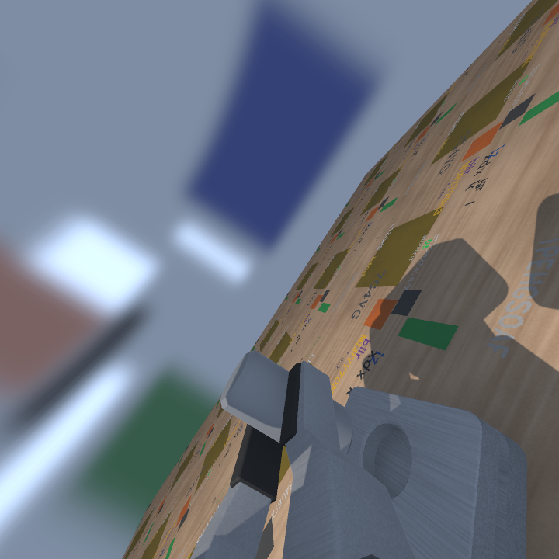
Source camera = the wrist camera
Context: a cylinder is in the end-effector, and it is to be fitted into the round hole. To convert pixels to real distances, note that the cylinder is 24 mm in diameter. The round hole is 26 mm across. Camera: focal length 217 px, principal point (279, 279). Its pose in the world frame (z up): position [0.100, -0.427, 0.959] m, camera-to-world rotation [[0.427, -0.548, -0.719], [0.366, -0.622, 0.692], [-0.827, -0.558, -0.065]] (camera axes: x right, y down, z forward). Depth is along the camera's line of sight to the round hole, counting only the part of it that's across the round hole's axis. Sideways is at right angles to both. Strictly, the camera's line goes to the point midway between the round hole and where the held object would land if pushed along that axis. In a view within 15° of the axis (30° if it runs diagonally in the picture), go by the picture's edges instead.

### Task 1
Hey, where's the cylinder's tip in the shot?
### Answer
(336, 437)

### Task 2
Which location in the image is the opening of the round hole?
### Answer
(382, 455)

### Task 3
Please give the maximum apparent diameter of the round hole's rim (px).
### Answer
74 px

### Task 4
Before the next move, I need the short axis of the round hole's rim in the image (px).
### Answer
48 px

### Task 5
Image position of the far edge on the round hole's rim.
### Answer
(363, 443)

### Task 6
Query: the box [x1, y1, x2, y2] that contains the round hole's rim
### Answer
[361, 422, 408, 496]

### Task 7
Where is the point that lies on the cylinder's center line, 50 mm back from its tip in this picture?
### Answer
(235, 375)

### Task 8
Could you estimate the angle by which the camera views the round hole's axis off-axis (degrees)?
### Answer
48 degrees

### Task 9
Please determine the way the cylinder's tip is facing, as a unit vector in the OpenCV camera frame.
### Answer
[0.82, 0.56, 0.09]

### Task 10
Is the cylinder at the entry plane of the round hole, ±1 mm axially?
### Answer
No

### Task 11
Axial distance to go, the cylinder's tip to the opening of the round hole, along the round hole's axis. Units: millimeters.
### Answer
20 mm

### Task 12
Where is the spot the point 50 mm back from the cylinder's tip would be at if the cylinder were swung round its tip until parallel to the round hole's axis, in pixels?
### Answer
(236, 374)

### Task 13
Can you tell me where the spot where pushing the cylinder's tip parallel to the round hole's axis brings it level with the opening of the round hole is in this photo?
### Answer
(375, 461)

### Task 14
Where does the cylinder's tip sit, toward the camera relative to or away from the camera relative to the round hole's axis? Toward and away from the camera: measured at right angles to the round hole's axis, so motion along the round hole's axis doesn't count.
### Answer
Away

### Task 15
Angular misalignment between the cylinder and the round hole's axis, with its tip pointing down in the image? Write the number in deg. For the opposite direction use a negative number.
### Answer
0

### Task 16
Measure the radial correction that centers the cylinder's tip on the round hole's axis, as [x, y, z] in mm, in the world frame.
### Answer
[4.0, 2.5, 0.0]

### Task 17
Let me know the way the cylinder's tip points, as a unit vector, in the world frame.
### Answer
[-0.02, 0.01, -1.00]

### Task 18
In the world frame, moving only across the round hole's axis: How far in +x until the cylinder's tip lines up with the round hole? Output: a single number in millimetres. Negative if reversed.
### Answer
4

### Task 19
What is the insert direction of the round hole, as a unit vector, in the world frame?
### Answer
[0.00, 0.00, -1.00]
